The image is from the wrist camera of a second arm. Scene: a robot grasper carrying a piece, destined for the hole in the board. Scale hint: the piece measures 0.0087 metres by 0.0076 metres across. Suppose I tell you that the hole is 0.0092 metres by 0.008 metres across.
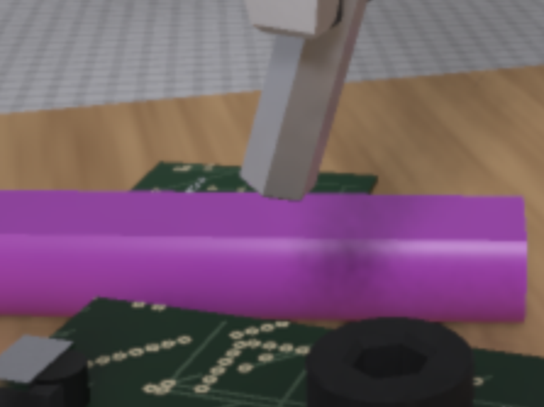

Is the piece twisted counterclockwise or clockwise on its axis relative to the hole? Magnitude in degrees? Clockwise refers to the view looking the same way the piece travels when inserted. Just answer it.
0°
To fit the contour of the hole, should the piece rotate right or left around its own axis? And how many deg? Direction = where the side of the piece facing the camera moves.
0°
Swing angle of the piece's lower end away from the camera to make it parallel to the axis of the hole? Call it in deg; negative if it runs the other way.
-7
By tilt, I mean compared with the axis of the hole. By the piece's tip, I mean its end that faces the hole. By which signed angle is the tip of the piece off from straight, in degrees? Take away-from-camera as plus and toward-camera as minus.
+7°
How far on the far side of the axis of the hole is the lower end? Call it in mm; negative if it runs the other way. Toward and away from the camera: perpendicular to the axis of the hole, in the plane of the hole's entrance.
+3.6
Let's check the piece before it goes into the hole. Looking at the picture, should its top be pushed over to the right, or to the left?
Left
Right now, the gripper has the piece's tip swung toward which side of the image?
Left
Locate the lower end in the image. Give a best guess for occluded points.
[276, 184]
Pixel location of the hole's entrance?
[390, 354]
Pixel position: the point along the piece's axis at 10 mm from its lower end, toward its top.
[297, 107]
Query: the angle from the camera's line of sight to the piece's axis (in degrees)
62
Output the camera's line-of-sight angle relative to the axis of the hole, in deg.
61
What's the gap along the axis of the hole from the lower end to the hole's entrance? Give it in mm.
20.3 mm
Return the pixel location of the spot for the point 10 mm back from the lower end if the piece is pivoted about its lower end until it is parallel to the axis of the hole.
[273, 101]
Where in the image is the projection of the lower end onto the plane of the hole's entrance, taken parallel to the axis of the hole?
[282, 344]
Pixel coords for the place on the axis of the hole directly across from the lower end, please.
[388, 192]
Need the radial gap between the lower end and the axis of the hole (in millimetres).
13.0
